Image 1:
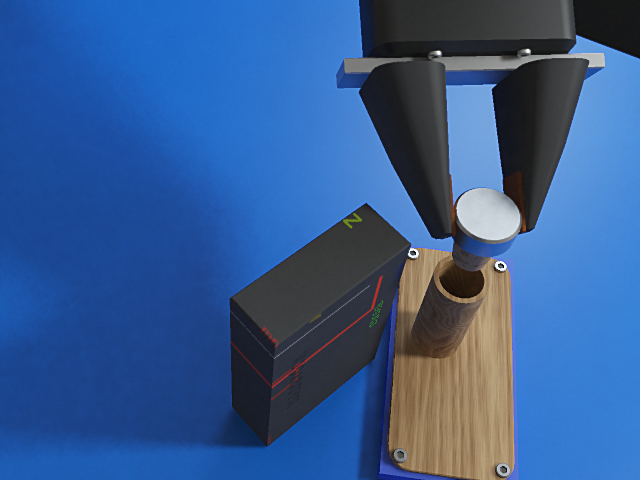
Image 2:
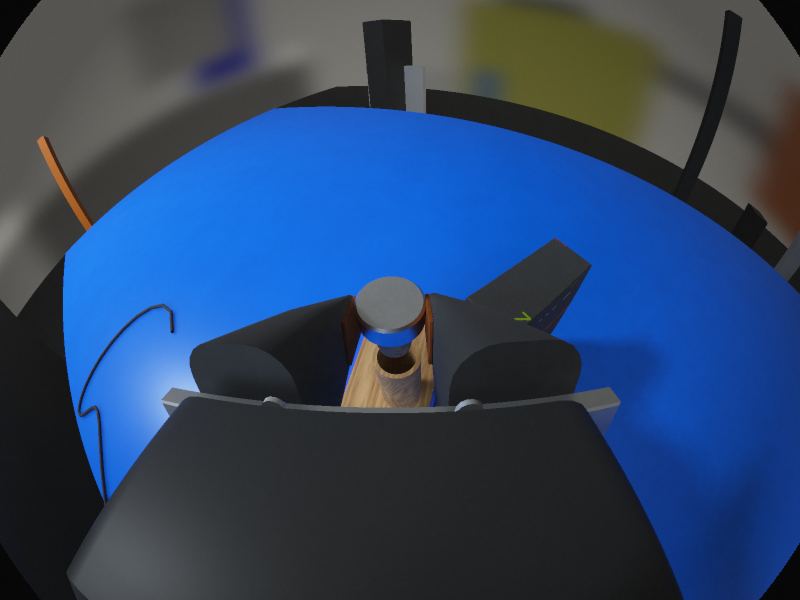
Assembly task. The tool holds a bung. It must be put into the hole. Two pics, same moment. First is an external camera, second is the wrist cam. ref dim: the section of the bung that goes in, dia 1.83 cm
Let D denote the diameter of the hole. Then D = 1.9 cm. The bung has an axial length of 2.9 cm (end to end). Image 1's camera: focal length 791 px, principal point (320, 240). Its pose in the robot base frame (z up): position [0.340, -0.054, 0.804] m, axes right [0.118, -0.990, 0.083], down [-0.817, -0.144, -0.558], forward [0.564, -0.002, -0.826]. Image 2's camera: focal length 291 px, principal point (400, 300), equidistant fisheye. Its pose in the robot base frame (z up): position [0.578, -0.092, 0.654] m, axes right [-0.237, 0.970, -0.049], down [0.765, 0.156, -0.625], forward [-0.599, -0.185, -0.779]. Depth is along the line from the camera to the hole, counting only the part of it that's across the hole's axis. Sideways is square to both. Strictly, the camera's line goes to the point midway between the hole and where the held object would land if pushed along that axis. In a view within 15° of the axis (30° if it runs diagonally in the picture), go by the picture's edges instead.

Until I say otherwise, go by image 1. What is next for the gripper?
Move the bung 0.7 mm to the right and 1.2 mm nearer to the camera. Then push it straight in.
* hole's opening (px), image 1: (461, 278)
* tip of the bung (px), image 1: (469, 256)
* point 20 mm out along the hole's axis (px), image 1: (473, 252)
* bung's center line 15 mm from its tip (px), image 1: (478, 235)
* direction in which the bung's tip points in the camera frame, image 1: [-0.08, 0.56, 0.83]
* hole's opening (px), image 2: (396, 356)
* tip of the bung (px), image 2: (394, 343)
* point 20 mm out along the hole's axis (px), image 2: (394, 333)
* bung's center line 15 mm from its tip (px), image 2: (392, 323)
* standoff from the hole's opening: 14.7 mm
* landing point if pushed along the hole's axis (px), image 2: (396, 358)
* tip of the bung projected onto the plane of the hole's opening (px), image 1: (460, 275)
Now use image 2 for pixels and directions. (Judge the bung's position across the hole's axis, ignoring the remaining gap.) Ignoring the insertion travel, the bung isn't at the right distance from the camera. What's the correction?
Move it farther from the camera.
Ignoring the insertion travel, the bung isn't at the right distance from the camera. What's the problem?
It's too close to the camera.
